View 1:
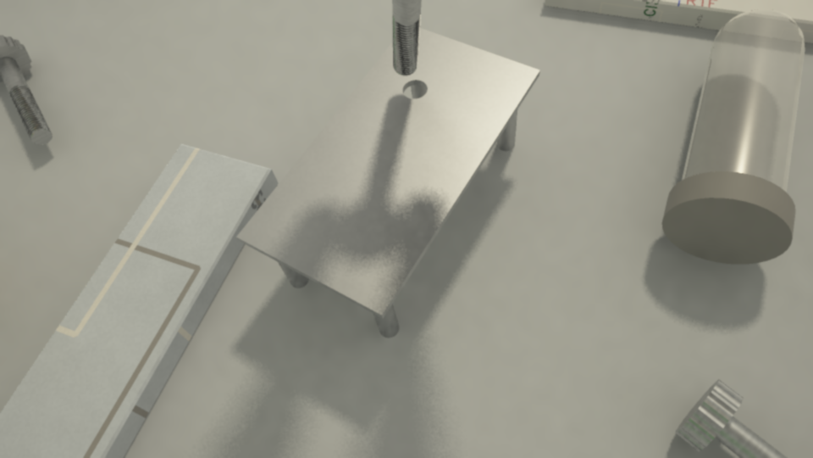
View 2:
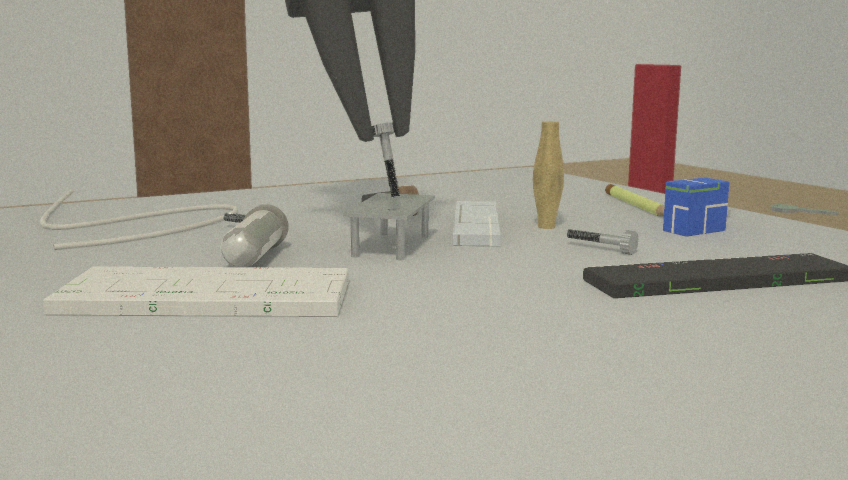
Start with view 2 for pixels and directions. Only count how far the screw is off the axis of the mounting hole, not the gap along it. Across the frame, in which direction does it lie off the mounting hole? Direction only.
right
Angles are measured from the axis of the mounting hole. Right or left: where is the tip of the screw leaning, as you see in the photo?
right
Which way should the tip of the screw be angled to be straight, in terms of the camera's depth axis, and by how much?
Away from the camera, 15°
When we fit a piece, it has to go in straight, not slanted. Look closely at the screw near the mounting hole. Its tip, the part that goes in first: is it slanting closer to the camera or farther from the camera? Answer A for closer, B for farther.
A
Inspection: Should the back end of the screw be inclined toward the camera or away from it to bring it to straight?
The back end should be inclined 15° toward the camera.
